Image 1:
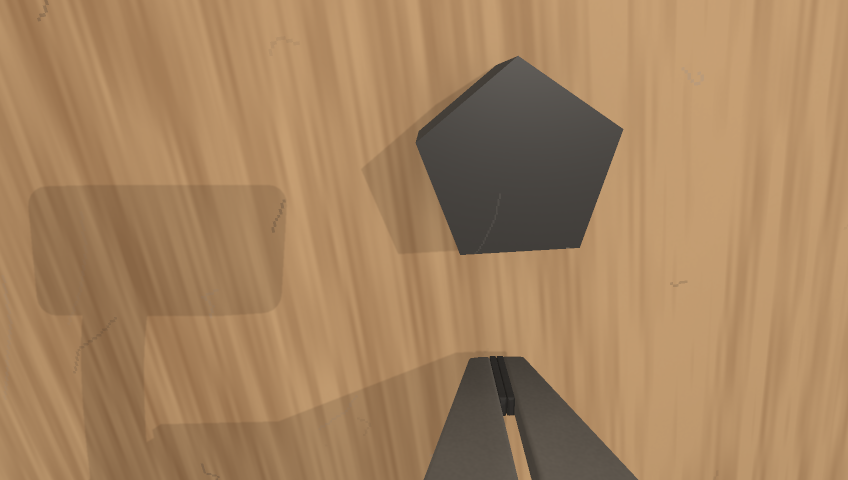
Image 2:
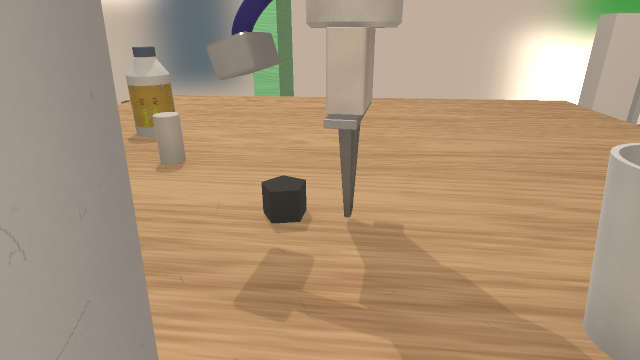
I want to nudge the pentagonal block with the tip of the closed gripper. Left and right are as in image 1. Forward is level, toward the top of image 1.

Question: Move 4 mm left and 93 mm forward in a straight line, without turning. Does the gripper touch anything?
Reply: Yes
